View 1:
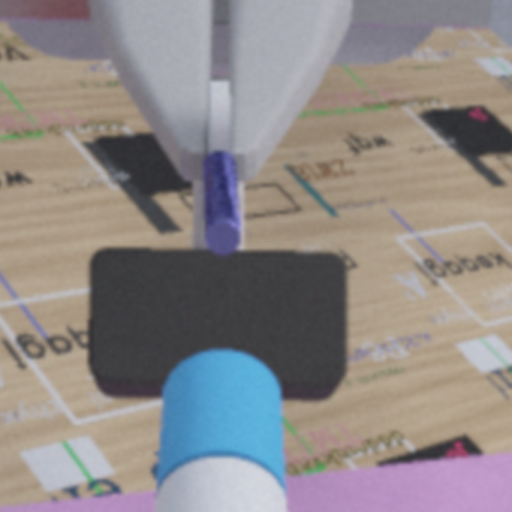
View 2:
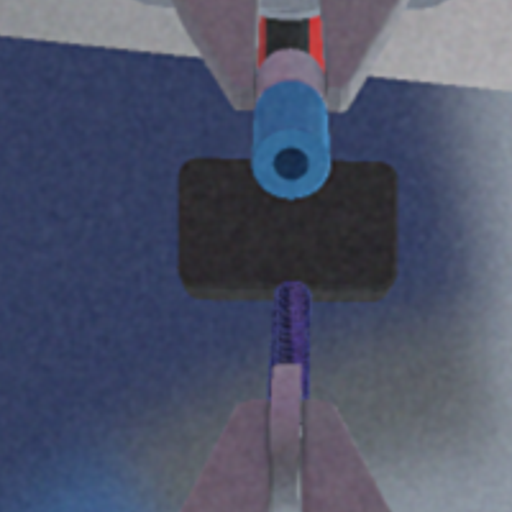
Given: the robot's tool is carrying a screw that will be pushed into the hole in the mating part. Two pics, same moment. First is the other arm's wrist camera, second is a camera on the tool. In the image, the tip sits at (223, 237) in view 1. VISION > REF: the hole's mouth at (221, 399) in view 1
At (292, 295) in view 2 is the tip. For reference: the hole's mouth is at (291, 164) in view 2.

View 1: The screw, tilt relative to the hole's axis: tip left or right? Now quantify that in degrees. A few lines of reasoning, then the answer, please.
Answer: Tip at (223, 237)
30 mm back along its center line: (218, 145)
If it were straight, that would be at (224, 141)
The difference has a component of 5.7 px left
At about 6.64 px/mm, that's 5.7 / 6.64 = 0.9 mm
Its rear end leans asin(0.9 / 30) = 2° that way, so its tip points right
So: 2° right

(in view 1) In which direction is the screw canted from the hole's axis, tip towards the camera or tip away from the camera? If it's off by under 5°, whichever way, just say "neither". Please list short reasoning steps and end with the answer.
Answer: Tip at (223, 237)
30 mm back along its center line: (218, 145)
If it were straight, that would be at (224, 141)
The difference has a component of 4.7 px away from the camera
At about 6.56 px/mm, that's 4.7 / 6.56 = 0.7 mm
Its rear end leans asin(0.7 / 30) = 1° that way, so its tip points towards the camera
So: neither

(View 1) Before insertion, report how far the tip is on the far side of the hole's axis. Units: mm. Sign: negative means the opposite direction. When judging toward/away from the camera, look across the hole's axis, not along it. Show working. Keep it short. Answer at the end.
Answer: Tip at (223, 237), hole at (221, 399)
Gap along the axis ≈ 38.8 mm
Pushed straight in, it lands at (221, 411)
Its miss has a component of 12.7 px away from the camera
Scale that way ≈ 7.67 px/mm
Offset = 12.7 / 7.67 = 1.7 mm
So: 1.7

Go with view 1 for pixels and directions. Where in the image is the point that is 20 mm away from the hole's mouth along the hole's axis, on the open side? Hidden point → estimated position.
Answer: (222, 301)

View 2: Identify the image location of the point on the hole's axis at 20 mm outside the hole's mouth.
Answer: (291, 230)

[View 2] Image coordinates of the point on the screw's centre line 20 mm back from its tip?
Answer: (288, 391)

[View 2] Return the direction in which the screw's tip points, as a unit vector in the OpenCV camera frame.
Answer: [0.01, -0.69, 0.73]

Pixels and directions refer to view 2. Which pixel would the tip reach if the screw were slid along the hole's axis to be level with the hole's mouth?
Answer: (291, 154)

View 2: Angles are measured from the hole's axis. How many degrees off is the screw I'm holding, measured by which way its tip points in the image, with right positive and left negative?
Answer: 2°

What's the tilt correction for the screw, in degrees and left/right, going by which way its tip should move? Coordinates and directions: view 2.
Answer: 2° left
